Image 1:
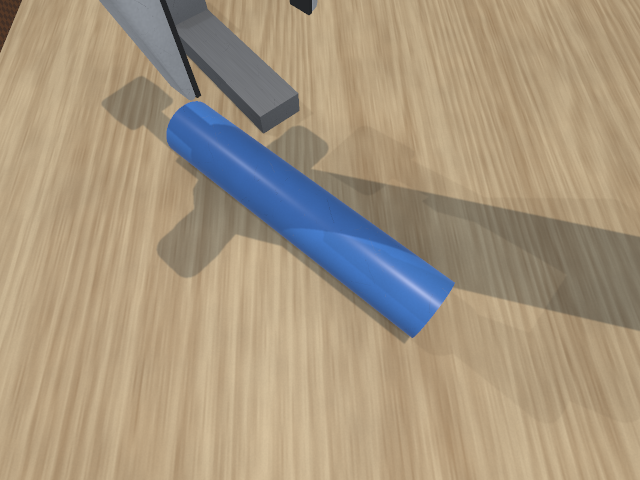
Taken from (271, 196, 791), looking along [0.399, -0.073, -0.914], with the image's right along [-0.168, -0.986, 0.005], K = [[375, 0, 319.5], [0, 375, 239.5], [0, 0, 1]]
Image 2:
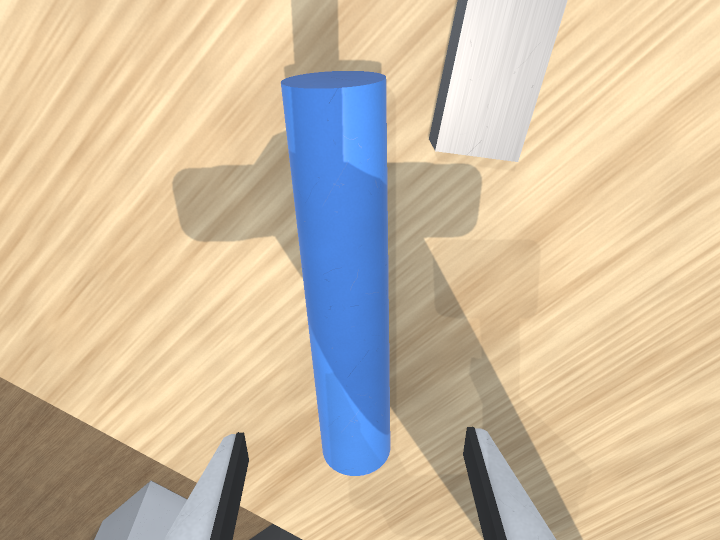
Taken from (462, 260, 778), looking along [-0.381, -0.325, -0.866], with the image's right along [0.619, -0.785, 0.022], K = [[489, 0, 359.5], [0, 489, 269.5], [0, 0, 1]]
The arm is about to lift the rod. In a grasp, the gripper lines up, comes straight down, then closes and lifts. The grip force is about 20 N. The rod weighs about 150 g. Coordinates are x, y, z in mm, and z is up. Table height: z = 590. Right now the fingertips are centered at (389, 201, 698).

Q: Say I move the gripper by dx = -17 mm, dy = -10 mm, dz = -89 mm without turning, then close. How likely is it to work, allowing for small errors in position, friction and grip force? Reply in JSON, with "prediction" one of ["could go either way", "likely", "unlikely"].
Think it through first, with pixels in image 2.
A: Open fingertips: (283, 304) and (407, 302)
Their height above the table: 19 mm
Way in: clear.
The fingers overlap it by 16 mm from their tips.
Width at the pads: 34 mm
Once gripped, the pads press on it about 5° from head-on.
Weight: about 150 g
Center of mass: (347, 302), 1 mm horizontally from the middle of where it's gripped
The pads can hold that.
Answer: {"prediction": "likely"}

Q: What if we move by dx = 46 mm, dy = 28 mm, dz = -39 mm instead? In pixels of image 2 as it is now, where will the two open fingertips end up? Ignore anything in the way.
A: (276, 174) and (480, 171)

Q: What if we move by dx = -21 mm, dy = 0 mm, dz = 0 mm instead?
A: (203, 490) and (406, 485)

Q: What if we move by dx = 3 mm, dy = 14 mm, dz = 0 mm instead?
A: (198, 412) and (427, 406)

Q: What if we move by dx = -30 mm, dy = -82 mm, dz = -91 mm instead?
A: (394, 396) and (503, 394)
